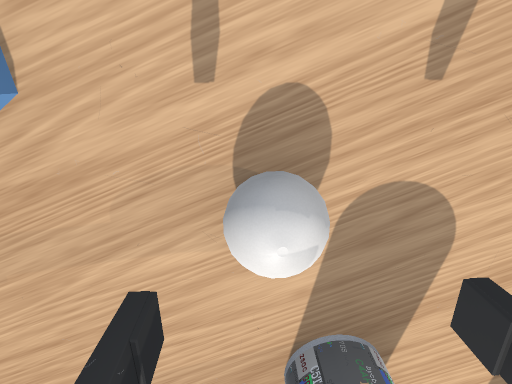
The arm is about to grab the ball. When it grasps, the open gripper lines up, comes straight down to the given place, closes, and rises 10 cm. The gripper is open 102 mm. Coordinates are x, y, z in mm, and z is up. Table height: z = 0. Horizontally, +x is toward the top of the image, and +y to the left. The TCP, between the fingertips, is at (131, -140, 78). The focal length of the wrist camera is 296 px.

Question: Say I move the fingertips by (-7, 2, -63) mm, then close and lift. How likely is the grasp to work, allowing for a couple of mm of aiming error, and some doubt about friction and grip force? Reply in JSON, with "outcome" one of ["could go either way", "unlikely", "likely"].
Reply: {"outcome": "likely"}
